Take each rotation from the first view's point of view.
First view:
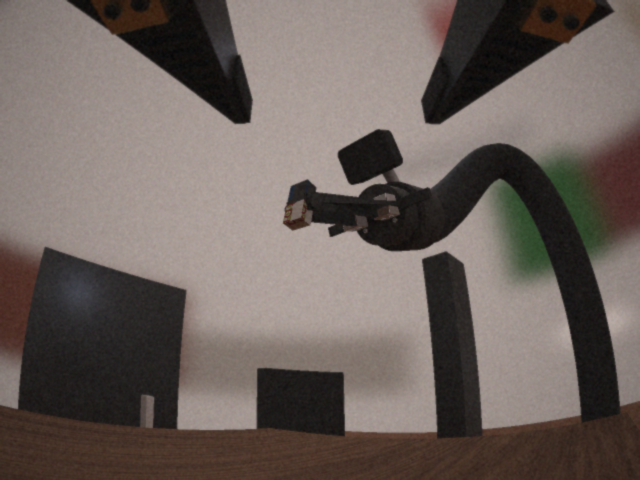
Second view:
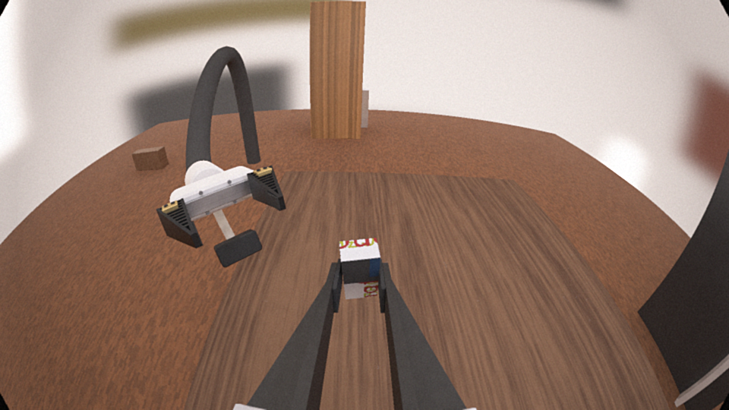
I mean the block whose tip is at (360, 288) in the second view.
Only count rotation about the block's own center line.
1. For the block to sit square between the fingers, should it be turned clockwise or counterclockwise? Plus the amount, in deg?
8 degrees counterclockwise
